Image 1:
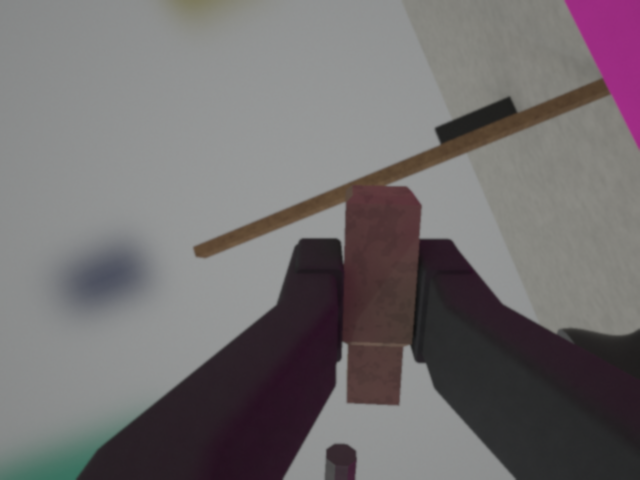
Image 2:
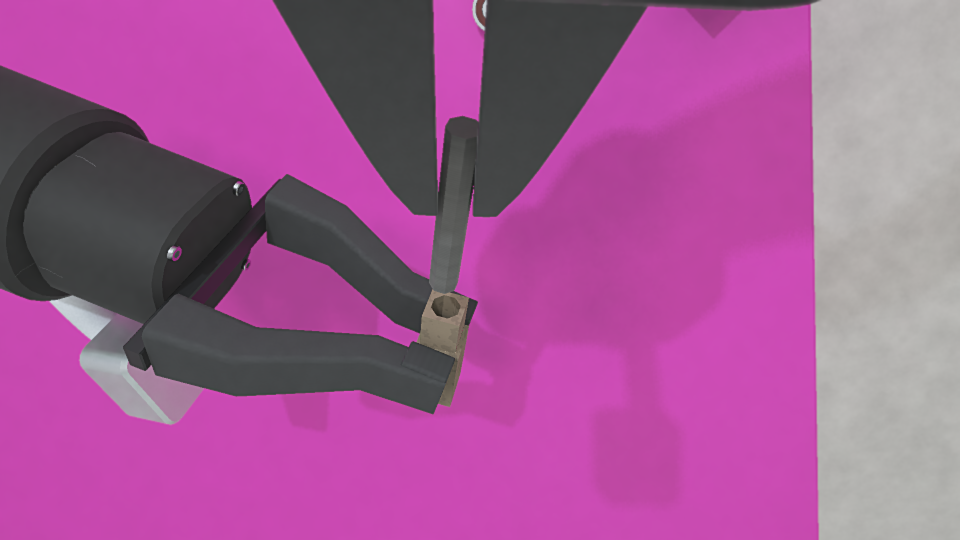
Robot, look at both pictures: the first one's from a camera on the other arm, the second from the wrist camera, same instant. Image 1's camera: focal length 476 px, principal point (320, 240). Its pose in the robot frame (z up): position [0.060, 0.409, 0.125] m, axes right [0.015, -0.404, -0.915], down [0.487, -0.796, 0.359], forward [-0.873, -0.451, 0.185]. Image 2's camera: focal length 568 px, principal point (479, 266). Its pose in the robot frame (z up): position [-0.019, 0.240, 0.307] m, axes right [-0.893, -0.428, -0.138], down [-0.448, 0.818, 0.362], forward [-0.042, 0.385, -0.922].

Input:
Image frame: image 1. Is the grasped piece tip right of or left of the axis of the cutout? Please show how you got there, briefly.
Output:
Tip at (341, 454), cutout at (371, 389)
Gap along the axis ≈ 18.9 mm
Pushed straight in, it lands at (343, 388)
Its miss has a component of 28.3 px left
Scale that way ≈ 4.17 px/mm
Offset = 28.3 / 4.17 = 6.8 mm
Final answer: Left
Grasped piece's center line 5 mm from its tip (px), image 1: (340, 470)
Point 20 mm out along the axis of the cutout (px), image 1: (368, 458)
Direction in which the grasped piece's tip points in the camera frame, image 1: [0.05, -0.95, -0.30]
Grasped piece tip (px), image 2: (443, 282)
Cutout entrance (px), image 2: (445, 306)
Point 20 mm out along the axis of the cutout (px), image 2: (451, 263)
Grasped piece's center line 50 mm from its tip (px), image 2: (462, 138)
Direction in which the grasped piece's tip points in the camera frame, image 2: [-0.13, 0.65, 0.75]
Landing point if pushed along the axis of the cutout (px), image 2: (438, 322)

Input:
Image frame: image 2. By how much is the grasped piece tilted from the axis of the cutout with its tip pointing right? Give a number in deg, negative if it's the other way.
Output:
-1
